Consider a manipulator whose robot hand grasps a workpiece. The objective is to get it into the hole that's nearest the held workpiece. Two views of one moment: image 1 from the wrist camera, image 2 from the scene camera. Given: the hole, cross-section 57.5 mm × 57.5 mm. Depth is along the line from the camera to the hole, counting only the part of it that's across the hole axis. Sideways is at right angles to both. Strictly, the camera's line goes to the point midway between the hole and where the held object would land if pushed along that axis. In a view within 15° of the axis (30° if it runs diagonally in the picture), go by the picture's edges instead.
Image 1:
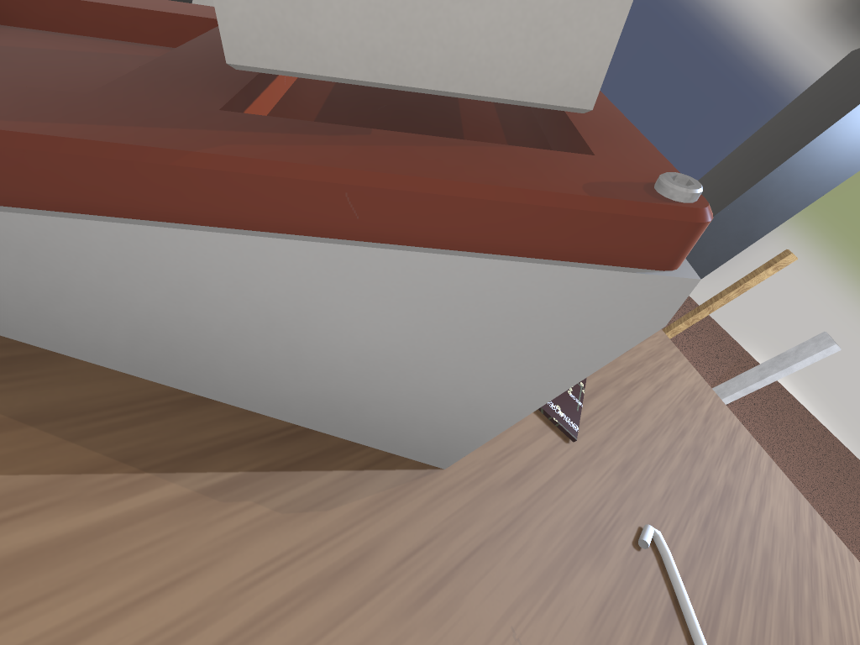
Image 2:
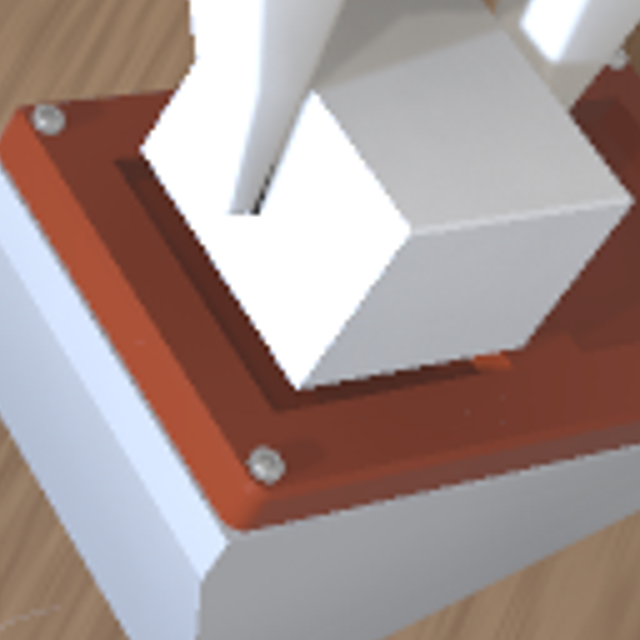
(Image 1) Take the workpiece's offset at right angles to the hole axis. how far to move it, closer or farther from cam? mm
closer, 1.2 mm

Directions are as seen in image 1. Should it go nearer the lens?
Yes
